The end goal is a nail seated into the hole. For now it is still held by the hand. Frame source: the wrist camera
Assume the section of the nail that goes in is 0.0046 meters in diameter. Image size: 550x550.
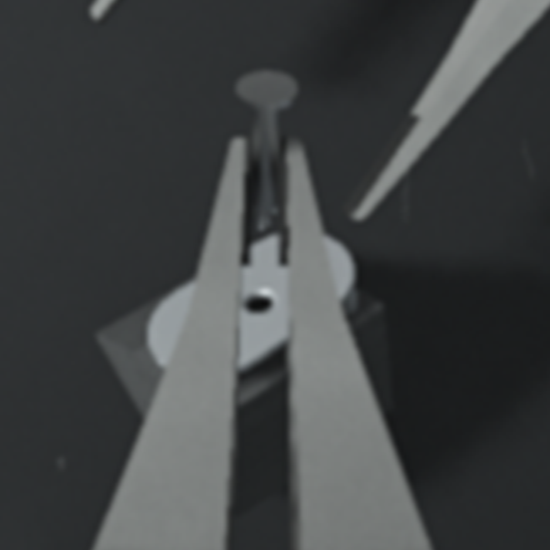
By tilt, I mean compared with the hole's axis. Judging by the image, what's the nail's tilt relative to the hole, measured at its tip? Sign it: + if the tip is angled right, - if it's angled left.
-9°

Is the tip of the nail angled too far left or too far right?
Too far left

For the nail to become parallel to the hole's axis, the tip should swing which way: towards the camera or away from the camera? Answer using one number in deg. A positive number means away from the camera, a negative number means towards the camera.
2

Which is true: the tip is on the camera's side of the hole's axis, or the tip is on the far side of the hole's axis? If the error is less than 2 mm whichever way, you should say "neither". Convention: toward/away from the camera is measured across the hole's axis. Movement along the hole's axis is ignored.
camera's side

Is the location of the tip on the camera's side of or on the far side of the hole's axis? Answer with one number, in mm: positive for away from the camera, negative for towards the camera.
-6.4
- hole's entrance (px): (258, 301)
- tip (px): (264, 230)
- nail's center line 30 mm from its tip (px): (266, 94)
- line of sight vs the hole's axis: 41°
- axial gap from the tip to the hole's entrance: 26.6 mm
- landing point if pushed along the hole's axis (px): (283, 320)
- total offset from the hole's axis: 7.5 mm
